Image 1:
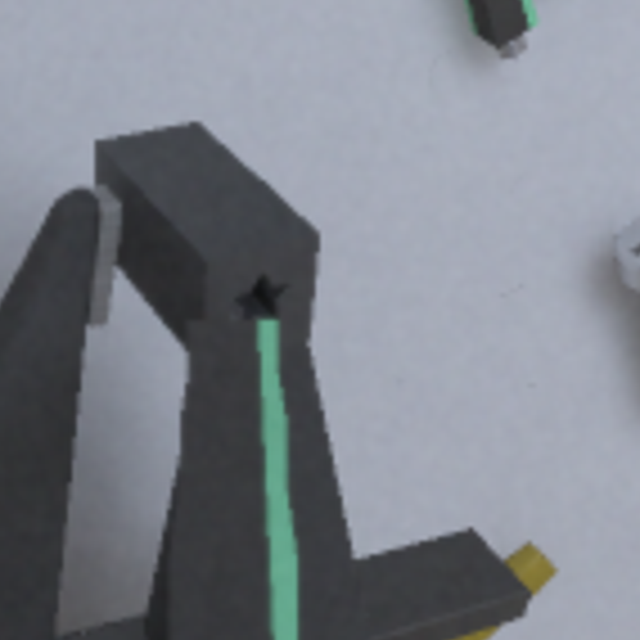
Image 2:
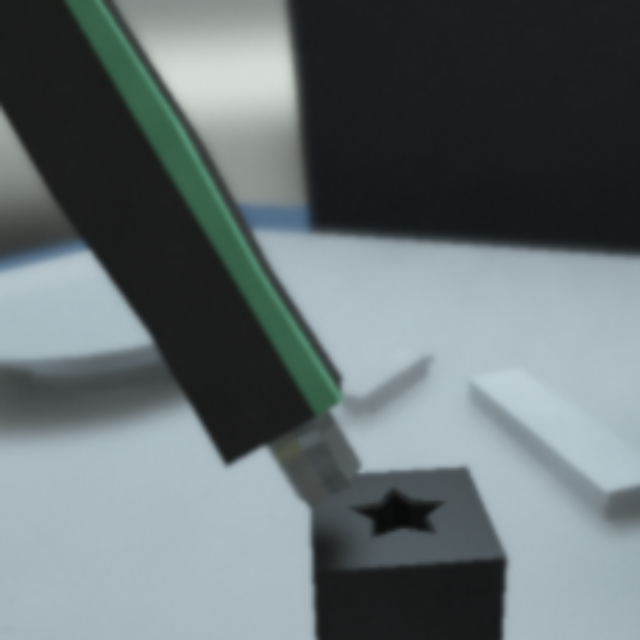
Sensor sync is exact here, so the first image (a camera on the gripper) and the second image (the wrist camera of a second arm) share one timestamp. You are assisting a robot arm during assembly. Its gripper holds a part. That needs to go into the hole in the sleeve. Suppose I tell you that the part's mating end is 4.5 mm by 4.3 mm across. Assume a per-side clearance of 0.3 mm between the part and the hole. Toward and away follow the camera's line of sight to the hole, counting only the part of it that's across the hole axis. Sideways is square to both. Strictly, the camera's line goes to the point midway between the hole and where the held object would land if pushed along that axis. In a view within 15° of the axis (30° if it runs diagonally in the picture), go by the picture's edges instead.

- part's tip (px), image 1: x=231, y=337
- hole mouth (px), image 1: x=261, y=302
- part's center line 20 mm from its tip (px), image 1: x=232, y=456
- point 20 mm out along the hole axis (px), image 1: x=387, y=437
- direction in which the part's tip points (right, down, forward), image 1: [0.00, -0.37, 0.93]
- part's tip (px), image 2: x=331, y=488
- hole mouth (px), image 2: x=398, y=512
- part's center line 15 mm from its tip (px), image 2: x=197, y=269
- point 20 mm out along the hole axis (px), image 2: x=397, y=188
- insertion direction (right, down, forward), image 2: [0.00, 0.93, 0.38]
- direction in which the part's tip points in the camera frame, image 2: [0.49, 0.85, 0.21]
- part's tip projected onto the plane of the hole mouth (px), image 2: x=332, y=524
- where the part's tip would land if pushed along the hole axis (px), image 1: x=218, y=321
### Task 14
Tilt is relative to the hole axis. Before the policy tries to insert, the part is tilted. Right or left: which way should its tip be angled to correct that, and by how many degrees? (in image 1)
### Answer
Left, 15.6 degrees
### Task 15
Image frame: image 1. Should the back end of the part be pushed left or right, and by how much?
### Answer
Right, 15.6°
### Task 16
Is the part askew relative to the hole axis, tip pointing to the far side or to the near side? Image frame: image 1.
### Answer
far side
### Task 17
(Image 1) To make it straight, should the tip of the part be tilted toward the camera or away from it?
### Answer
The tip should be tilted 26.2° toward the camera.
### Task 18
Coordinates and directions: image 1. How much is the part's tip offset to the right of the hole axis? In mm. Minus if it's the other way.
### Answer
-4
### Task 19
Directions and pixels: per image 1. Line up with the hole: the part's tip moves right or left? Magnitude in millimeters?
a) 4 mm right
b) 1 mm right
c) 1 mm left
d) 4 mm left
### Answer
a
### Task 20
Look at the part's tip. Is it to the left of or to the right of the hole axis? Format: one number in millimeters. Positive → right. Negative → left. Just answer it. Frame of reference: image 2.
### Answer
-4
